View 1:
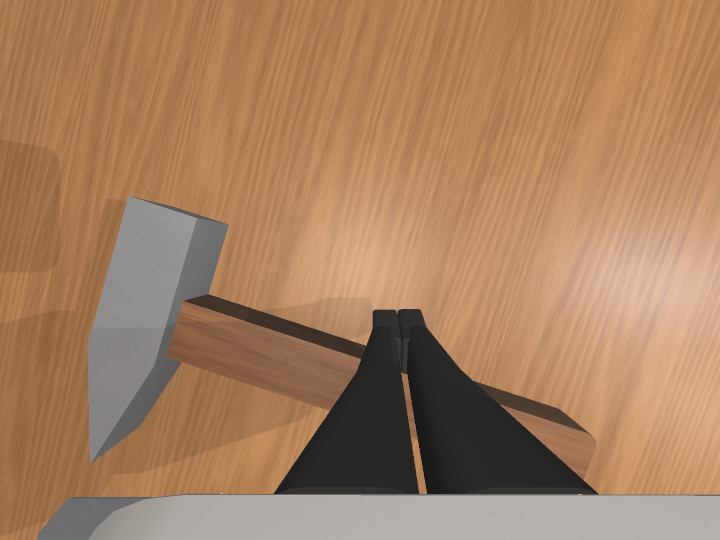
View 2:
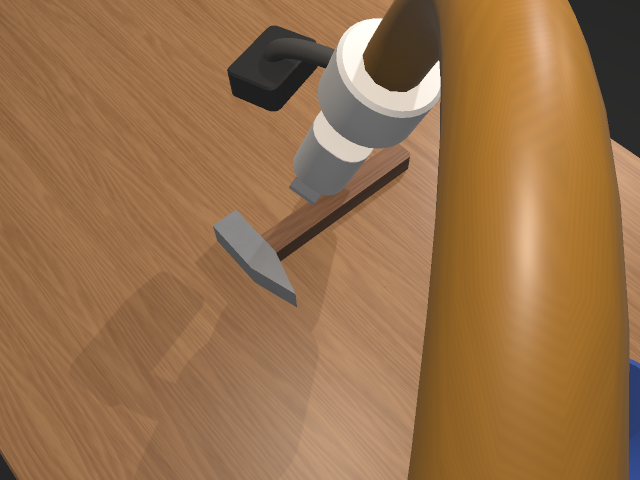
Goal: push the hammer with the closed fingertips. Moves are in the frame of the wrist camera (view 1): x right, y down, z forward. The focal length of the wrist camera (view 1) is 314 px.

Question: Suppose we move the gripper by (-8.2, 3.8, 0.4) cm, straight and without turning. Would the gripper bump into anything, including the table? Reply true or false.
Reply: true
